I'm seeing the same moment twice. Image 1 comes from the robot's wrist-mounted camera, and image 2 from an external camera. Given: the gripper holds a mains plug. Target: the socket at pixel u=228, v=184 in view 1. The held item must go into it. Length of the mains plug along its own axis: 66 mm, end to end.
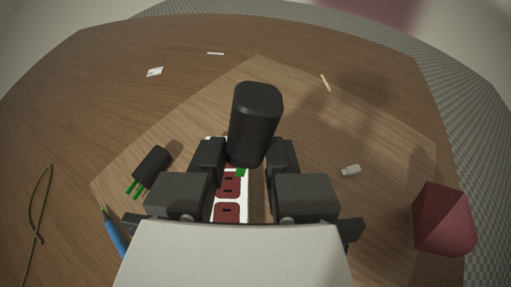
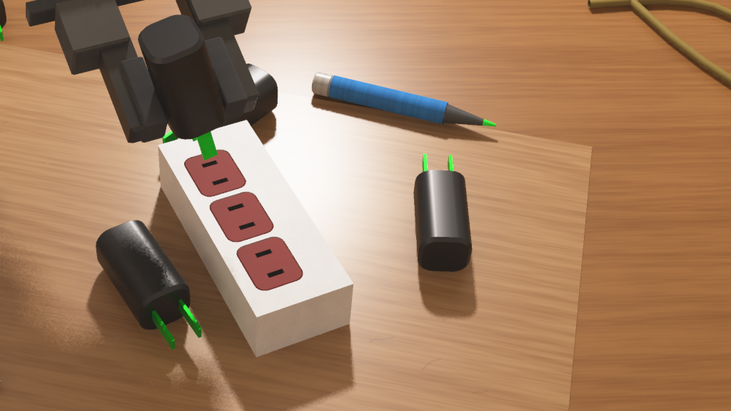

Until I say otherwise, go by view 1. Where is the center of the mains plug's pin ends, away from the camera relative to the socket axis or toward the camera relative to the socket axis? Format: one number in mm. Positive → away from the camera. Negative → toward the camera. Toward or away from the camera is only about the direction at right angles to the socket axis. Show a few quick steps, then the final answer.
View 1: lower end at (239, 168), socket at (228, 184)
View 2: lower end at (205, 147), socket at (241, 216)
Let g be the gap along the axis, d the offset away from view 1's camera, and s the offset to the right in view 1
s ≈ 11.6 mm
In view 1 it looks 9.0 mm out along the axis: 0.46 g + 0.89 d - 0.06 s = 9.0
In view 2 it looks 29.5 mm out along the axis: 0.69 g - 0.58 d - 0.43 s = 29.5
Solving: g = 41.2 mm, d = -10.4 mm
Answer: -10.4
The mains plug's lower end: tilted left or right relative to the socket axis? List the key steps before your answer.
Lower end at (239, 168)
50 mm back along its center line: (253, 118)
If it were straight, that would be at (233, 117)
The difference has a component of 19.3 px right
At about 1.95 px/mm, that's 19.3 / 1.95 = 9.9 mm
Its rear end leans asin(9.9 / 50) = 11° that way, so its lower end points left
Answer: left
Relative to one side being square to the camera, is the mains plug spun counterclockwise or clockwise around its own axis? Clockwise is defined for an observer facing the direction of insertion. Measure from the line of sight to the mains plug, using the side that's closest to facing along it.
counterclockwise
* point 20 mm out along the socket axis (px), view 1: (225, 173)
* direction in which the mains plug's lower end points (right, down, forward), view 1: [-0.20, 0.59, 0.78]
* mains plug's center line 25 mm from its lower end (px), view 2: (192, 107)
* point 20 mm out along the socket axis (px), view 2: (241, 185)
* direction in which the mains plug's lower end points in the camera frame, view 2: [0.11, 0.62, 0.77]
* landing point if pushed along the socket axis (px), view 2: (207, 214)
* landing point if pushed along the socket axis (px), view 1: (243, 191)
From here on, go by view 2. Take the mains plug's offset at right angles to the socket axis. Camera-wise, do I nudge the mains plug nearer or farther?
nearer
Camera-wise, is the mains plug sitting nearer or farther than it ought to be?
farther
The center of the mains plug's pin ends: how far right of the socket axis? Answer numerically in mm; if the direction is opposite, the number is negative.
-15.4
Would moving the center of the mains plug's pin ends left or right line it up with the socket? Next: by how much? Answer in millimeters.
15.4 mm right
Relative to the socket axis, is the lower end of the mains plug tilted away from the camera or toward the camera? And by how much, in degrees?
5 deg away
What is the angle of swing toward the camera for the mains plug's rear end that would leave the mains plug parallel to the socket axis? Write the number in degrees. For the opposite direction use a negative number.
-5
